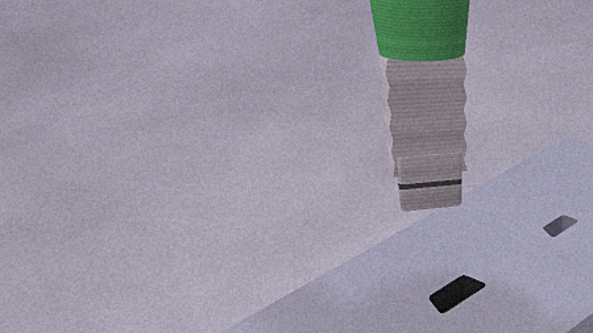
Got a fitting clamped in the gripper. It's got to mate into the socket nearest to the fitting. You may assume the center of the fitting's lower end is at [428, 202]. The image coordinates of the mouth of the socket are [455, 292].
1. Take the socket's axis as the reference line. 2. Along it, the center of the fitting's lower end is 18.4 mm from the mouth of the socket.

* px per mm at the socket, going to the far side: 3.8
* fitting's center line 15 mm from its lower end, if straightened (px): [410, 112]
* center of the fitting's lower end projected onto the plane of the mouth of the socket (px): [446, 289]
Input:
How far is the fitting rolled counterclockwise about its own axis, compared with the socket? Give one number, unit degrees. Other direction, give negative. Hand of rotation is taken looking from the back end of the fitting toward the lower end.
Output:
-23.3
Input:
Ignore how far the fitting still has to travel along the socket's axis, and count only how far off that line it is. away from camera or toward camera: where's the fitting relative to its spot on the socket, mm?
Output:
away from camera, 1.2 mm
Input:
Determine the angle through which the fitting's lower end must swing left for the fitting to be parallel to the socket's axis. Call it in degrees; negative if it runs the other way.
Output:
-8.1
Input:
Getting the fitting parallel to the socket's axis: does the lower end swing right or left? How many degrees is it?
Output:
right, 8.1 degrees
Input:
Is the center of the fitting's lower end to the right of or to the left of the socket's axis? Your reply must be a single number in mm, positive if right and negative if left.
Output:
-1.5
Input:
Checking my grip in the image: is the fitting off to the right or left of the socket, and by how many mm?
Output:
Left, 1.5 mm
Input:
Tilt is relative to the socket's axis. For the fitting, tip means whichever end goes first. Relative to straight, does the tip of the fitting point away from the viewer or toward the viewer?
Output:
toward
